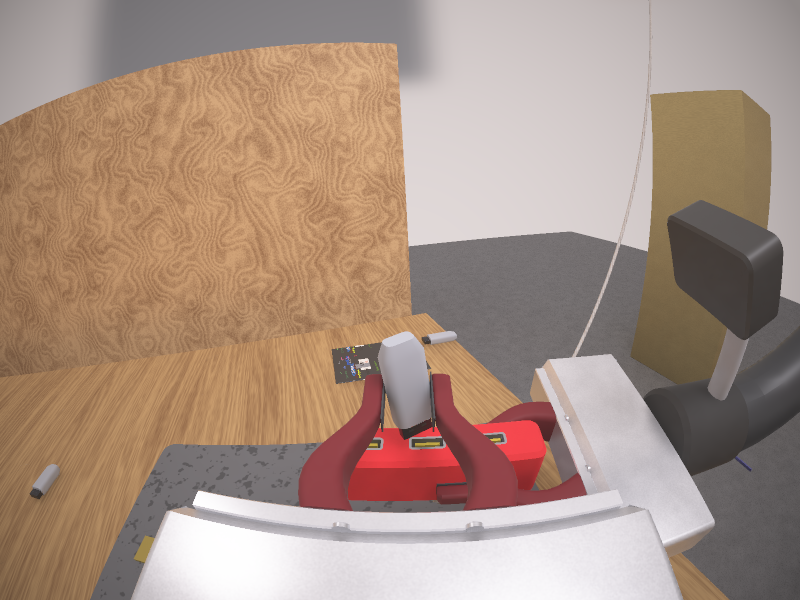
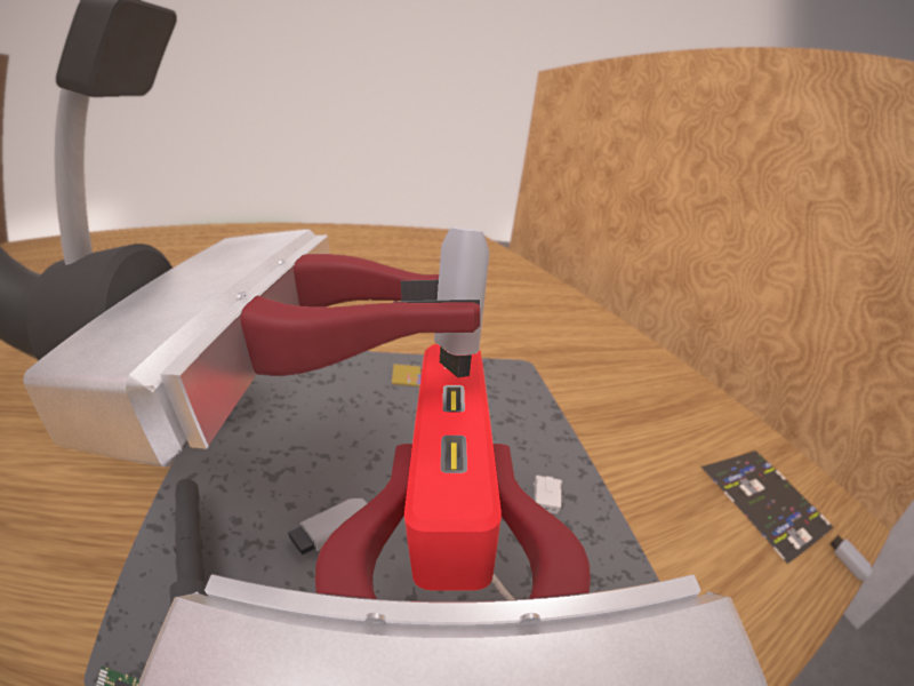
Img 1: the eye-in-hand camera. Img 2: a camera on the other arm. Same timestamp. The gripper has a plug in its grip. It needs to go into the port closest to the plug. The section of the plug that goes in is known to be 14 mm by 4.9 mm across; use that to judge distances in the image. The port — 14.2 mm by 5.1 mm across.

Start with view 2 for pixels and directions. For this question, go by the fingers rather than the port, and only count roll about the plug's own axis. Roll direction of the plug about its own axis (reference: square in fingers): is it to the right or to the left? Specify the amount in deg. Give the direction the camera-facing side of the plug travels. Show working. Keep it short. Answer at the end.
Across its tip, its midline runs from [447, 370] to [460, 368]
Square in the fingers, that would run from [446, 368] to [460, 369]
So it's rolled about 27° to the right
Final answer: right, 27°

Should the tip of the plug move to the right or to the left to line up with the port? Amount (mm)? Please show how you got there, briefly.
Tip at [453, 369], port at [453, 398]
Gap along the axis ≈ 8.5 mm
Pushed straight in, it lands at [453, 390]
Its miss has a component of 0.1 px to the right
Scale that way ≈ 2.91 px/mm
Offset = 0.1 / 2.91 = 0.0 mm
Final answer: 0.0 mm

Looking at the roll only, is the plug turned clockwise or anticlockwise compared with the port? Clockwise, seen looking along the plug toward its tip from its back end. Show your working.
Across its tip, its midline runs from [447, 370] to [460, 368]
Matched to the port, that would run from [446, 368] to [460, 369]
So it's rolled about 27° anticlockwise
Final answer: anticlockwise

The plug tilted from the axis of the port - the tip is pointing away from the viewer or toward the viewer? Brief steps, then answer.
Tip at [453, 369]
30 mm back along its center line: [461, 281]
If it were straight, that would be at [453, 284]
The difference has a component of 3.6 px away from the viewer
At about 0.98 px/mm, that's 3.6 / 0.98 = 3.7 mm
Its back end leans asin(3.7 / 30) = 7° that way, so its tip points toward the viewer
Final answer: toward

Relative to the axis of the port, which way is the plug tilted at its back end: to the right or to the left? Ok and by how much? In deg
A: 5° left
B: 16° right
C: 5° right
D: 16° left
C

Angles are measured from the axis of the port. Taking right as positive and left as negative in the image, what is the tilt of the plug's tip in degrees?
-5°

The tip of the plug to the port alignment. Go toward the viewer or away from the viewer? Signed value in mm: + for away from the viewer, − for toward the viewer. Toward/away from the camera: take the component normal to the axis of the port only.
-4.8

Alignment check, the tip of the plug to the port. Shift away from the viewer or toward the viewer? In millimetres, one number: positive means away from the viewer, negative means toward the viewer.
-4.8

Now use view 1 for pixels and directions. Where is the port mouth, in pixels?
[427, 442]

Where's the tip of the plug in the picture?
[416, 430]

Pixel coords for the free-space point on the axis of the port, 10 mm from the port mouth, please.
[427, 428]

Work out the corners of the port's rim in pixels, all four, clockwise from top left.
[411, 439], [442, 437], [443, 446], [411, 447]

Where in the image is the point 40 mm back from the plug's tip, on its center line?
[401, 354]

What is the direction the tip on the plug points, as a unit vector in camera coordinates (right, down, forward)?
[0.17, 0.91, 0.38]

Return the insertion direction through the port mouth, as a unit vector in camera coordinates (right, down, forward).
[0.05, 0.89, 0.46]

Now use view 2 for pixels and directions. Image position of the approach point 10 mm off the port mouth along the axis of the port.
[453, 372]

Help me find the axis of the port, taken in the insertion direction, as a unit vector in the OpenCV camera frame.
[0.00, 0.90, 0.44]

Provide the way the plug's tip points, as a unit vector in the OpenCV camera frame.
[-0.08, 0.94, 0.32]

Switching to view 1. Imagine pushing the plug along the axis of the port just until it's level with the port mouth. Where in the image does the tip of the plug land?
[416, 443]

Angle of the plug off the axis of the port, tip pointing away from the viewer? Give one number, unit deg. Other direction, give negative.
-5

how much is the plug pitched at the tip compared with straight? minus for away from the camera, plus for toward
+5°
